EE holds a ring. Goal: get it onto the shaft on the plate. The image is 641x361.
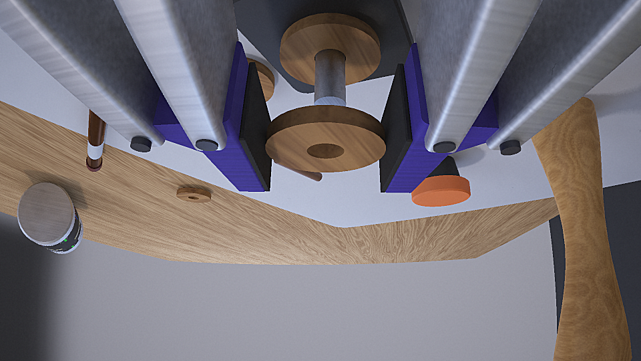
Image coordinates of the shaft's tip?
[330, 105]
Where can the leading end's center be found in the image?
[325, 135]
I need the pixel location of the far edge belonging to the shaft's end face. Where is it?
[329, 113]
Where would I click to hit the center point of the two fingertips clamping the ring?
[325, 160]
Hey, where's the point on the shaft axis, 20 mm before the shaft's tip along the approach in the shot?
[329, 166]
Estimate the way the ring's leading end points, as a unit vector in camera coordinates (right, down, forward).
[0.01, -0.95, 0.32]
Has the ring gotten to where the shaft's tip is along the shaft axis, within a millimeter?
No
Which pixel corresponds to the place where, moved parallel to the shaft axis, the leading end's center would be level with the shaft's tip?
[326, 100]
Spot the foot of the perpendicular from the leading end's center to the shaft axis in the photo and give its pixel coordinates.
[329, 139]
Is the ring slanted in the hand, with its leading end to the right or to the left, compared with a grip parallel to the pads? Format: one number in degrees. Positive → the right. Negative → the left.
0
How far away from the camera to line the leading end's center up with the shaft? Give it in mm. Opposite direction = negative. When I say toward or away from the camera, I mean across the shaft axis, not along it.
2.5
